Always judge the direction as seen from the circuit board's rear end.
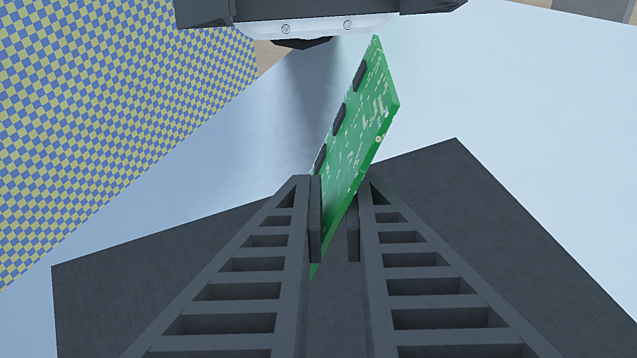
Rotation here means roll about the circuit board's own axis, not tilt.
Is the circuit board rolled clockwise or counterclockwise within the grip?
Clockwise
